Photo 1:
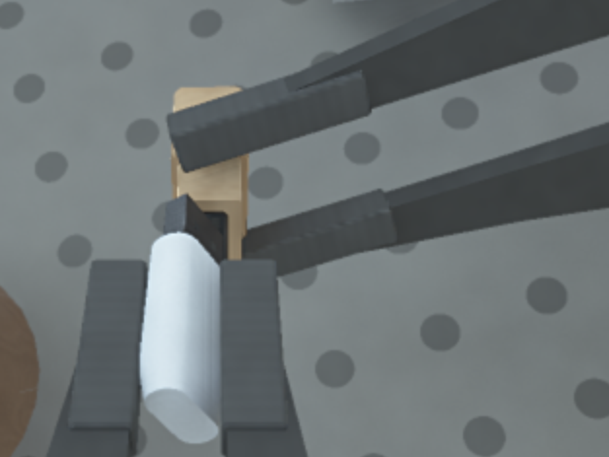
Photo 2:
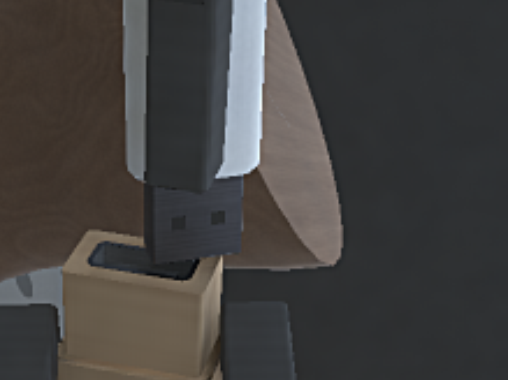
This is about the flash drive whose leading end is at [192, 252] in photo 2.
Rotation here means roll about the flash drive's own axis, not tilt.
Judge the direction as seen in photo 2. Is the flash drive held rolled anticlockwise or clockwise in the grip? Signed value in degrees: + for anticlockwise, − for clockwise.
32
